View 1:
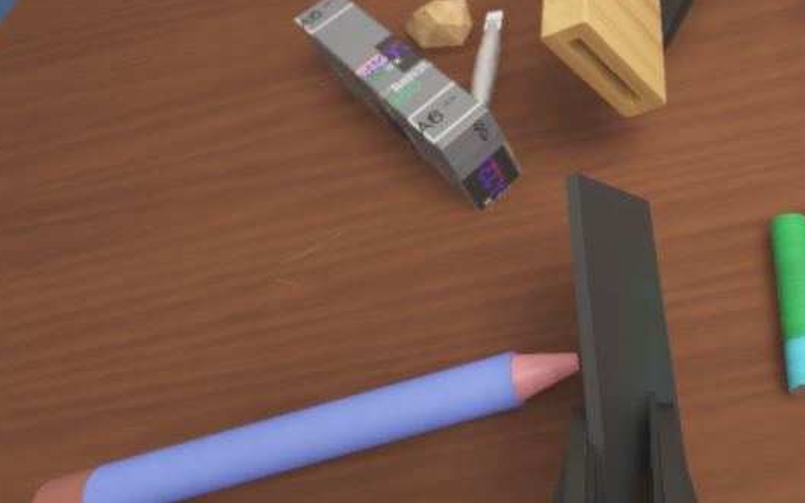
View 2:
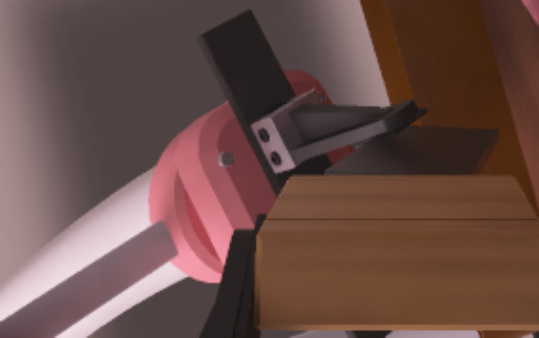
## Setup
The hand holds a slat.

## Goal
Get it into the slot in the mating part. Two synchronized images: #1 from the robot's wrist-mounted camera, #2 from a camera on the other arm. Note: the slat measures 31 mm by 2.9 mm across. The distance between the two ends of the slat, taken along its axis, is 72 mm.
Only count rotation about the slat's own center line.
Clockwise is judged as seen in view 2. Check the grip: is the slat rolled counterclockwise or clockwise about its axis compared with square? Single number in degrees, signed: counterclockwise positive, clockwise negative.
-30.0
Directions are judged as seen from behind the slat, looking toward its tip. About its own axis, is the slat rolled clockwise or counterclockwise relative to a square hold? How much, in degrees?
Counterclockwise, 30.0°
